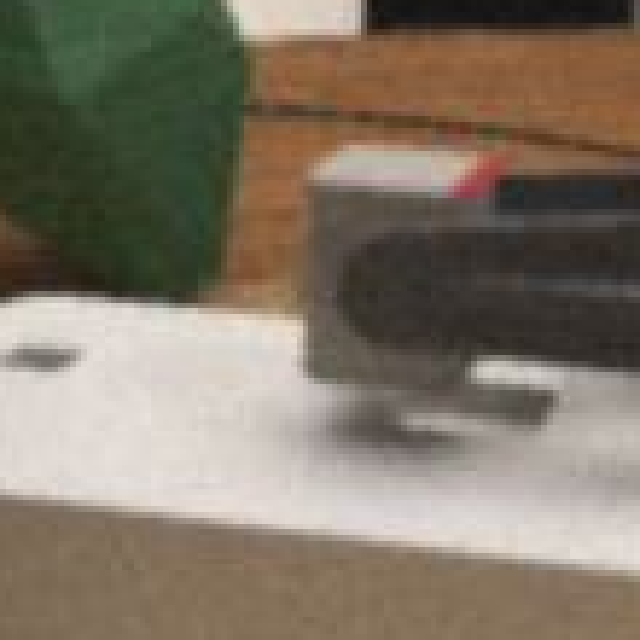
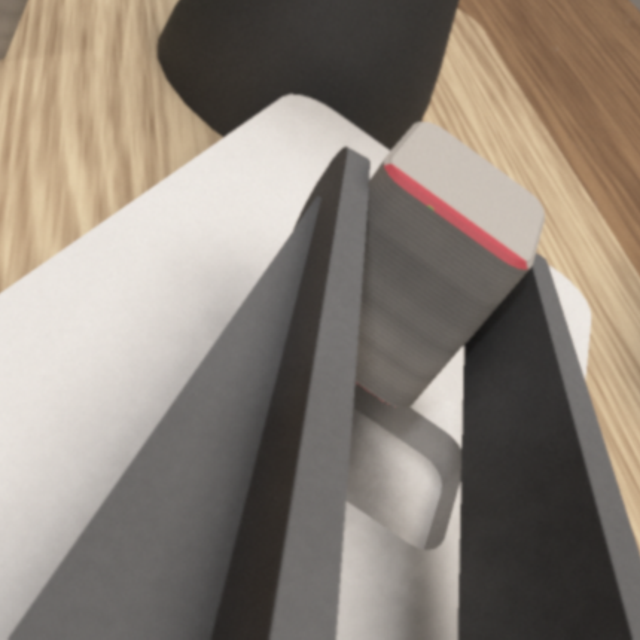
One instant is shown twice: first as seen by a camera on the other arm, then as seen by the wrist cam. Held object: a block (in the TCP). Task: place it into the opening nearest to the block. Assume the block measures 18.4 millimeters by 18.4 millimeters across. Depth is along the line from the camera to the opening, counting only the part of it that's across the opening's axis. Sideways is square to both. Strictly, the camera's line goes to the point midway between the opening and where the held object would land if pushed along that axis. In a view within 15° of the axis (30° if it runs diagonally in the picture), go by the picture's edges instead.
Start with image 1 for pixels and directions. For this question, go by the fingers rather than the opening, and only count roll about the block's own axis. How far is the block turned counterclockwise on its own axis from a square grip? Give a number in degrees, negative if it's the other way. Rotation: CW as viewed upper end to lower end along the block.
-15

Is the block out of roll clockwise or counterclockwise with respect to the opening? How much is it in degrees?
Clockwise, 1°

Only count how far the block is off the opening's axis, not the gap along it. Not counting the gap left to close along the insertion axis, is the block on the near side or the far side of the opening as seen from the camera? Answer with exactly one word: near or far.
near

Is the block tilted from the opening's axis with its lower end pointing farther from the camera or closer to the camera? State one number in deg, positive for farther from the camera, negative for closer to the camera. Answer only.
0

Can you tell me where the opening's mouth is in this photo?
(470, 404)

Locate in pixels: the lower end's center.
(394, 367)

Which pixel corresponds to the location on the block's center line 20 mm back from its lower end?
(400, 196)

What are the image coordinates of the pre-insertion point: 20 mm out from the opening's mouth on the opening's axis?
(478, 243)

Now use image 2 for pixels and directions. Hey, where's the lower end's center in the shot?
(362, 331)

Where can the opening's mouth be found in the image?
(388, 454)

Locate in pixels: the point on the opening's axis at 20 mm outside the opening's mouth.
(485, 343)

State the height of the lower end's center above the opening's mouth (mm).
7.3 mm

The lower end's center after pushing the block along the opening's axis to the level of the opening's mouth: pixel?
(332, 370)

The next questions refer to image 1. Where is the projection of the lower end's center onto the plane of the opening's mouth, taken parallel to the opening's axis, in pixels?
(392, 427)
